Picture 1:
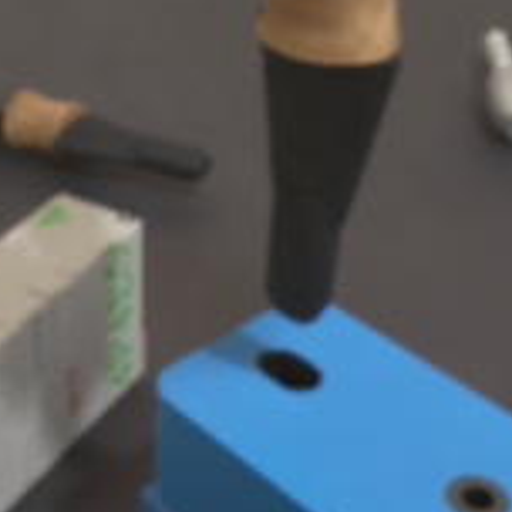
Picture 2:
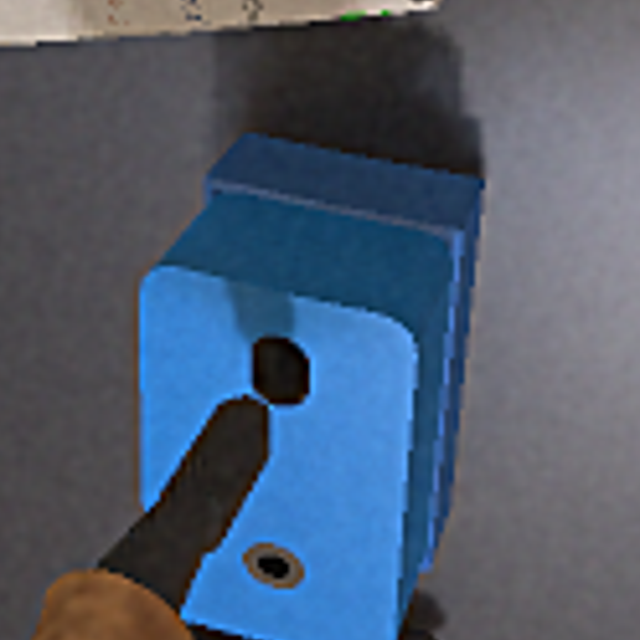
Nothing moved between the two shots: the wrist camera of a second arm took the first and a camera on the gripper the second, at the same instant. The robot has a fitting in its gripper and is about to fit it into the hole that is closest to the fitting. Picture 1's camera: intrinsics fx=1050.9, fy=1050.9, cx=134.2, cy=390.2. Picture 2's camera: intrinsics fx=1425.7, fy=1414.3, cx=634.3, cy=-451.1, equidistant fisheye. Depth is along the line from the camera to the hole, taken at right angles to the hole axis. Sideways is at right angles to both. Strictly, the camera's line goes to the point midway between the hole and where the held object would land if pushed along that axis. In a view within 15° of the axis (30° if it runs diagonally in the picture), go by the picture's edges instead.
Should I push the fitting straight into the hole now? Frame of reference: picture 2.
Yes. It's lined up and straight, so guide it straight in.
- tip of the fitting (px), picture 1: (295, 310)
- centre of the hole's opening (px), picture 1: (289, 369)
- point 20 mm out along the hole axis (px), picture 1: (303, 252)
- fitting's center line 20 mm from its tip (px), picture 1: (310, 181)
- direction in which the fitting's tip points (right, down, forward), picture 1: [0.01, 0.75, 0.66]
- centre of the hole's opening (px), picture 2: (279, 372)
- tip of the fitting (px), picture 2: (251, 419)
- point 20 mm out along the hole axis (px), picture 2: (223, 466)
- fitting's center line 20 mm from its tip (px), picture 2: (188, 522)
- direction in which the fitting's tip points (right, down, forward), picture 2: [0.08, 0.01, 1.00]
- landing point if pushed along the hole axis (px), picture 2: (279, 372)
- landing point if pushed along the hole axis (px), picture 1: (288, 370)
